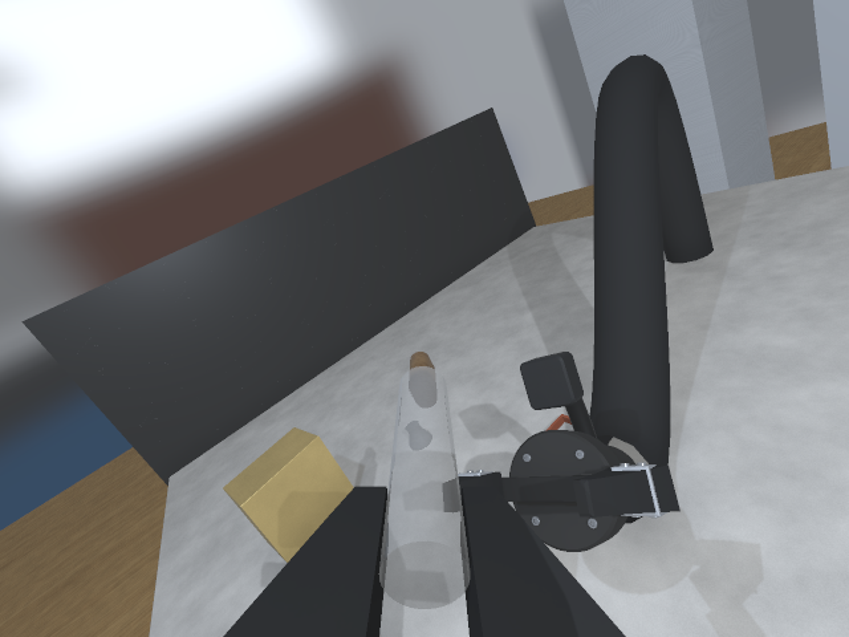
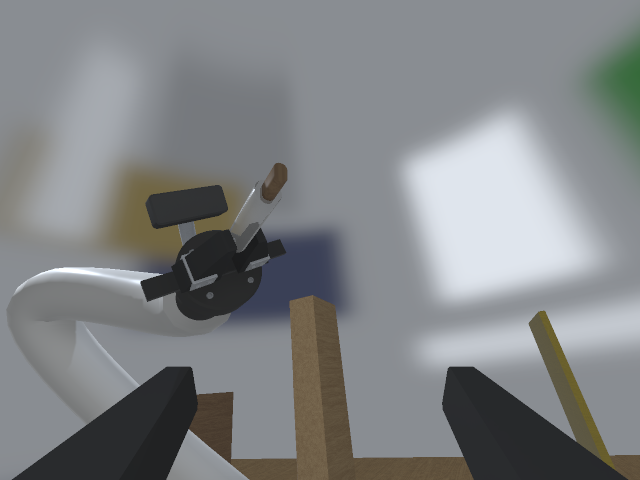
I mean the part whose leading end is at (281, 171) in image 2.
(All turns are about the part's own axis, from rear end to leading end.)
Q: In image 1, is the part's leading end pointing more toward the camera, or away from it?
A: Away
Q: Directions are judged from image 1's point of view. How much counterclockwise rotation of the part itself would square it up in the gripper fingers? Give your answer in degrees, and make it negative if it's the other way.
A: -26
